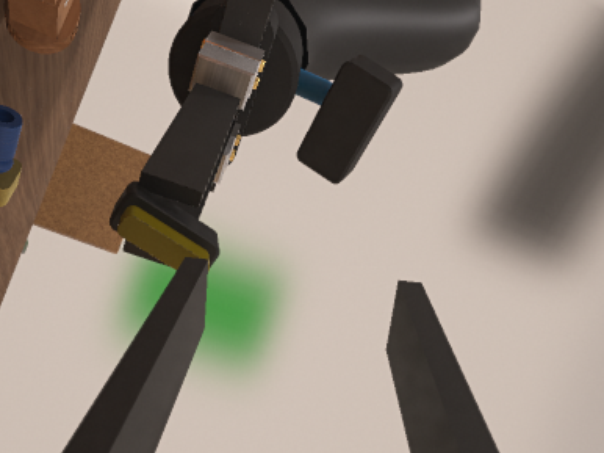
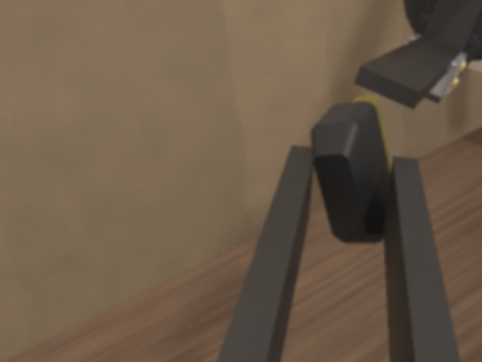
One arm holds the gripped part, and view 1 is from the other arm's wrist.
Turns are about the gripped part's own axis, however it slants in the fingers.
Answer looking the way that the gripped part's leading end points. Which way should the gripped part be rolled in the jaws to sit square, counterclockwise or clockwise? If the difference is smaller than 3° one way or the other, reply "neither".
Clockwise

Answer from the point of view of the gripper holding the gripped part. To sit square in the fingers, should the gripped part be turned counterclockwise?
No

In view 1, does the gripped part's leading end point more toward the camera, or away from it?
Toward

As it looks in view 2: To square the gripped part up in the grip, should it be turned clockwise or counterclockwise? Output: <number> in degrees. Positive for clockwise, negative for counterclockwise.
19
